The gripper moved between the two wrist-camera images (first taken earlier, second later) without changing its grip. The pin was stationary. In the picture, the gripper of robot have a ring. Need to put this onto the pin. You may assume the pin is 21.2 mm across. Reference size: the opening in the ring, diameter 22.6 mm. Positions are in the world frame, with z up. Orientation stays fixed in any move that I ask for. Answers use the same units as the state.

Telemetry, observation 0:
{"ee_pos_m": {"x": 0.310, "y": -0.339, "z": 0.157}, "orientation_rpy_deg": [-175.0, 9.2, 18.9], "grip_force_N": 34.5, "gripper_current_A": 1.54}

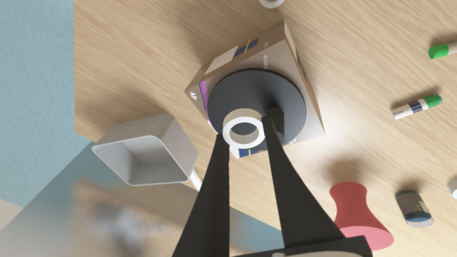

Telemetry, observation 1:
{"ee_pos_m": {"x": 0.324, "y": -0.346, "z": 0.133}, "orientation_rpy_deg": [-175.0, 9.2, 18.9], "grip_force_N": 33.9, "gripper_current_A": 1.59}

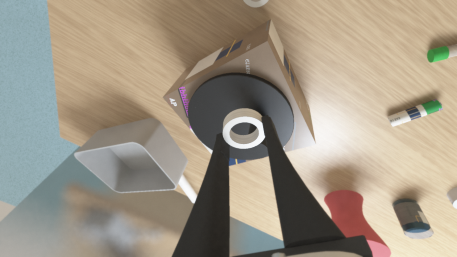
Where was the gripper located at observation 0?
{"x": 0.310, "y": -0.339, "z": 0.157}

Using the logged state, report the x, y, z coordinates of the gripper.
{"x": 0.324, "y": -0.346, "z": 0.133}

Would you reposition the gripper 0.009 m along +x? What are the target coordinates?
{"x": 0.333, "y": -0.346, "z": 0.133}

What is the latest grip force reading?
33.9 N
